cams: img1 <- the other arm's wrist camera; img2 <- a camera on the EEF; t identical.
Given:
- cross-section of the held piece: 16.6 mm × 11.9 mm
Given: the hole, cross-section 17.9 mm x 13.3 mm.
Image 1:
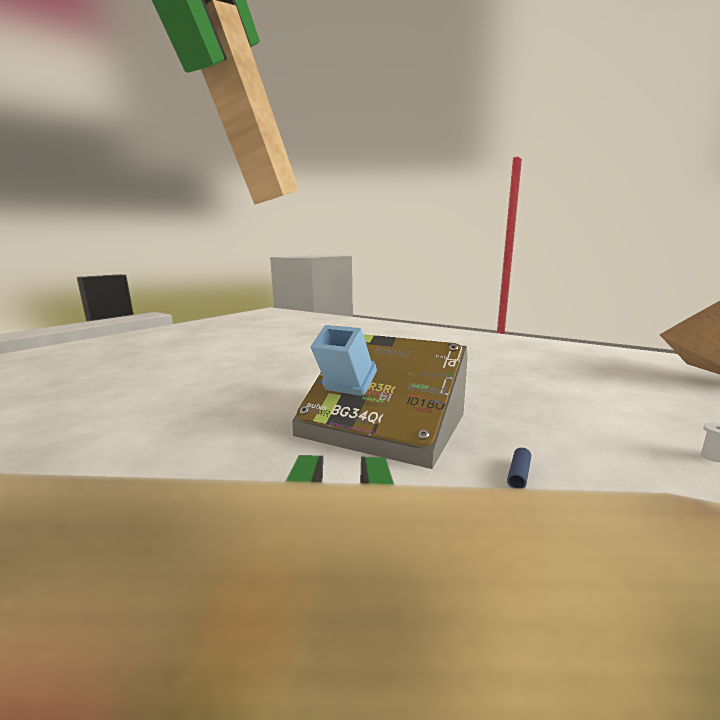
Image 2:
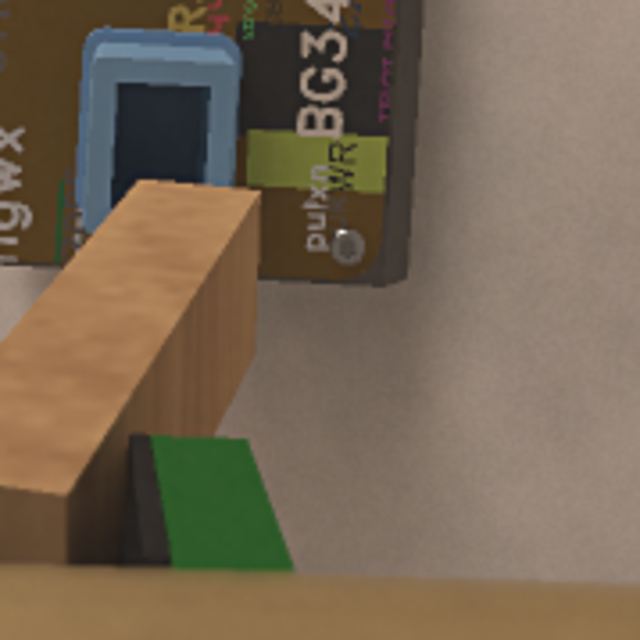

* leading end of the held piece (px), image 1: (276, 197)
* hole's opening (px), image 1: (335, 337)
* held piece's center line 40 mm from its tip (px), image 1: (237, 91)
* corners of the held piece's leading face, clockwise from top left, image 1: (254, 204), (283, 194), (299, 189), (271, 199)
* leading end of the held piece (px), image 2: (197, 266)
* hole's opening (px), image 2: (160, 148)
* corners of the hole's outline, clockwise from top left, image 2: (117, 81), (210, 87), (203, 214), (109, 208)
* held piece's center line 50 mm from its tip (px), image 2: (43, 501)
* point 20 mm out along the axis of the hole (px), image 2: (162, 165)
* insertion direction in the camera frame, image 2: [0.01, -0.02, 1.00]
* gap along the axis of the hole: 83.6 mm
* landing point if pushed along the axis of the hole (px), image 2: (179, 163)
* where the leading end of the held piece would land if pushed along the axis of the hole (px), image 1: (330, 340)
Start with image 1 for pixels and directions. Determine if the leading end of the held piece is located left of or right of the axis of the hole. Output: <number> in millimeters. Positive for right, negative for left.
-3.3
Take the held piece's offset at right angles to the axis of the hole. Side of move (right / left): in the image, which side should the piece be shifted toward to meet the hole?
Right
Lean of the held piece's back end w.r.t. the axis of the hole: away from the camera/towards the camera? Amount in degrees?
away, 18°
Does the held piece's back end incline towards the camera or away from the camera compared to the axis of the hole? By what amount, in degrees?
away, 18°
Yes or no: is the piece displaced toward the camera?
Yes
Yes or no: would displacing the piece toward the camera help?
No
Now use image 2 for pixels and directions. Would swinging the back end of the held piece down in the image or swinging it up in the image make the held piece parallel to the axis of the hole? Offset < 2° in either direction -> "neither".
up
